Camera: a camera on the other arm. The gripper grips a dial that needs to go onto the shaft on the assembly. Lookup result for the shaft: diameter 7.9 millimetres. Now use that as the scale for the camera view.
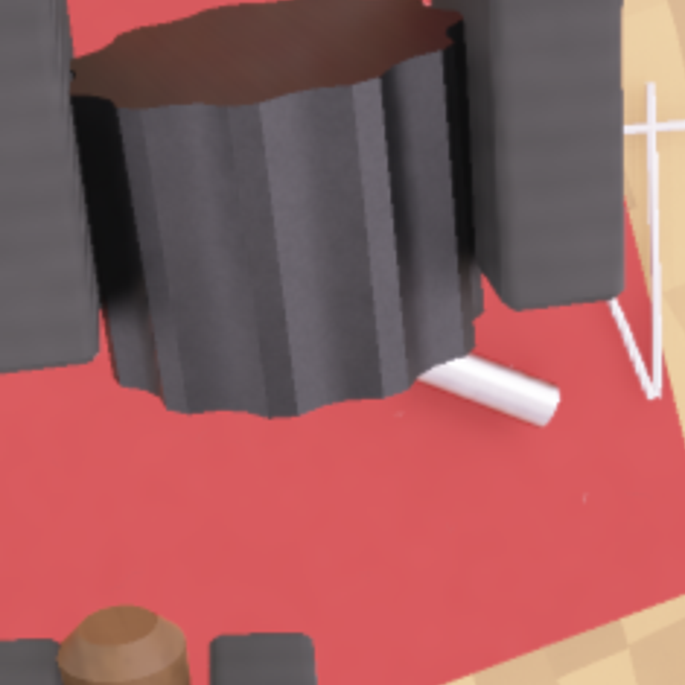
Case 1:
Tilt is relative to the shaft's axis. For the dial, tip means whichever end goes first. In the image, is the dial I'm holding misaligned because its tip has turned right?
Yes
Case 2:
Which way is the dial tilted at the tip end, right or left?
Right
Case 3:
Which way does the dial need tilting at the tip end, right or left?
Left
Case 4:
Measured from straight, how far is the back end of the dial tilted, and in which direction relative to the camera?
2°, toward the camera
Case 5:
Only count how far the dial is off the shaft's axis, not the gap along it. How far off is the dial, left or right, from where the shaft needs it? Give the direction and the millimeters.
12.3 mm right
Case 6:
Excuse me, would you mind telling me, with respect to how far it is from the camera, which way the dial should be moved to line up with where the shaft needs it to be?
Nearer the camera
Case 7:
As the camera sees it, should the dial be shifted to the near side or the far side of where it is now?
the near side
